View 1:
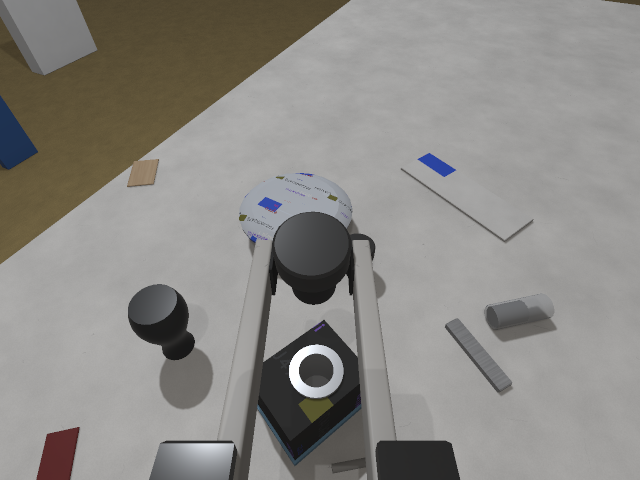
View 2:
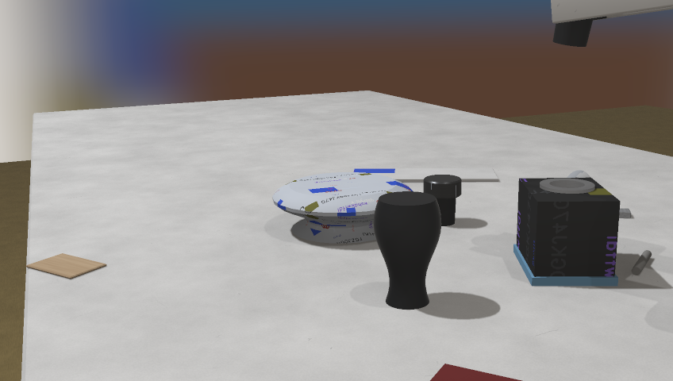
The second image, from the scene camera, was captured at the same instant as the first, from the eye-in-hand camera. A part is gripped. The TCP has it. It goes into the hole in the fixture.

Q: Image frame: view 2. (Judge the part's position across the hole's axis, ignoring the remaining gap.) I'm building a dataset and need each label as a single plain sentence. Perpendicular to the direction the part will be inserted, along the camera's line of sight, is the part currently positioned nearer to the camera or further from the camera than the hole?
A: It is positioned further from the camera.
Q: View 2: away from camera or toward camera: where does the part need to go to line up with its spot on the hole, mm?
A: toward camera, 1 mm
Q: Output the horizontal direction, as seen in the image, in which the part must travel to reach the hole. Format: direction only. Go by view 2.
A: right
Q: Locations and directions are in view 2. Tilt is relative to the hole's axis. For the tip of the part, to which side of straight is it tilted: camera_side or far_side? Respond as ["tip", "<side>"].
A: ["tip", "far_side"]
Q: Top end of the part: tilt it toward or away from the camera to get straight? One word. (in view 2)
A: away
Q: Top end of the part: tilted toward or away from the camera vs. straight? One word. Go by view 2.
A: toward
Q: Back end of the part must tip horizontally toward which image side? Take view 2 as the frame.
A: Left
